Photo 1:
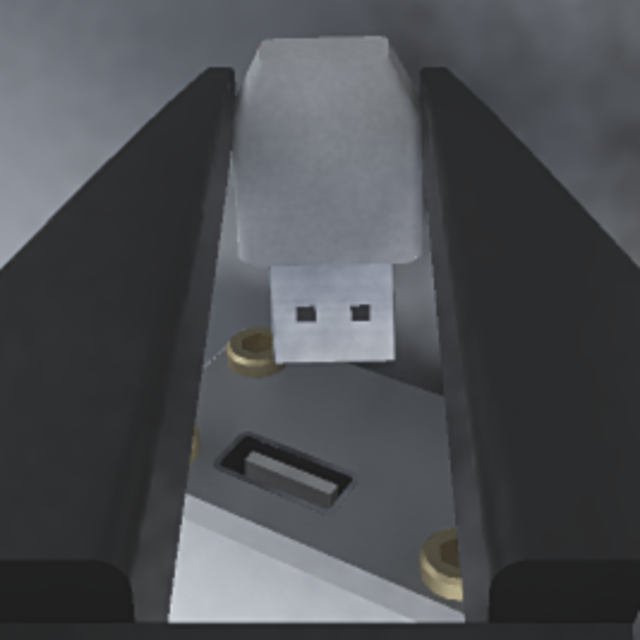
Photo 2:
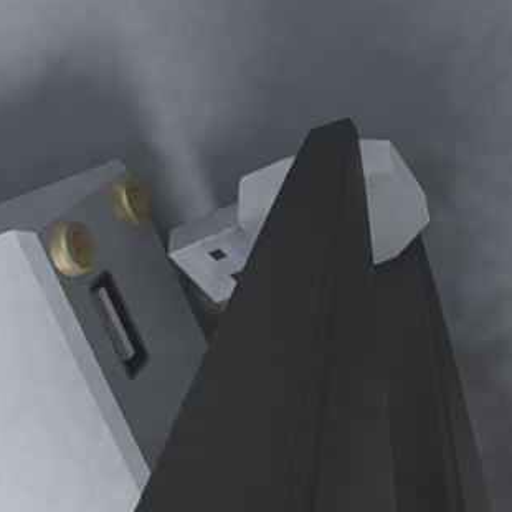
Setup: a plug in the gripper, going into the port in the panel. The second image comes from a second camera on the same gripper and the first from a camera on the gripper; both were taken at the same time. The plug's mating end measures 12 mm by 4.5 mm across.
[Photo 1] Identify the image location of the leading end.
(335, 350)
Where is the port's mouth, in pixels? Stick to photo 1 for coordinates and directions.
(285, 471)
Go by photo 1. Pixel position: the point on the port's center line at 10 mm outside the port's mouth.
(282, 386)
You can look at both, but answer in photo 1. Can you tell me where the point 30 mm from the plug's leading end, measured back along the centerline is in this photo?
(325, 72)
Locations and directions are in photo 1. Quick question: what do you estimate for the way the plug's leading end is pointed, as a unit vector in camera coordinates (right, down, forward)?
[0.03, 0.93, 0.36]
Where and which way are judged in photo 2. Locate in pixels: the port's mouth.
(119, 324)
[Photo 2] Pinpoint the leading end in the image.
(193, 266)
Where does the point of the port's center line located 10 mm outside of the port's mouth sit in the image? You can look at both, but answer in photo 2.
(187, 302)
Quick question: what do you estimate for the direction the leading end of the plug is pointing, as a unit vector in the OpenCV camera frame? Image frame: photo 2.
[-0.90, 0.38, 0.22]
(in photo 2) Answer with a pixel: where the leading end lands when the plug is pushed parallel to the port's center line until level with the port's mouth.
(152, 280)
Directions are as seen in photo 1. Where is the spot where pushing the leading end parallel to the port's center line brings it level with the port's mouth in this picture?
(336, 402)
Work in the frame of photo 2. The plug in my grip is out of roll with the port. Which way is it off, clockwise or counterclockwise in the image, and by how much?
Counterclockwise, by 30°.
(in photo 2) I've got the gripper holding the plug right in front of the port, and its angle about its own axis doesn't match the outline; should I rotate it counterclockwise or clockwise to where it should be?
Rotate it 30° clockwise.
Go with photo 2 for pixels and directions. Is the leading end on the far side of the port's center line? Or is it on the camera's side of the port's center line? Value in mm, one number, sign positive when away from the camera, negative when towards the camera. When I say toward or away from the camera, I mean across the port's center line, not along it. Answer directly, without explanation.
10.3
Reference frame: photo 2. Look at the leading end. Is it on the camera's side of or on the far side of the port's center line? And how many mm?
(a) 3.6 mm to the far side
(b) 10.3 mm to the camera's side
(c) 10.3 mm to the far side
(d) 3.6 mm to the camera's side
c
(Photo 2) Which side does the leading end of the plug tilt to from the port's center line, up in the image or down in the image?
down
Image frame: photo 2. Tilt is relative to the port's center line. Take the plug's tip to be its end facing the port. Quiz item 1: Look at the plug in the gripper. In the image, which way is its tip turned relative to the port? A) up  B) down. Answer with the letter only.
B
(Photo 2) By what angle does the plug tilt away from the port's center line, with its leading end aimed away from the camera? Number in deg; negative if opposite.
-1
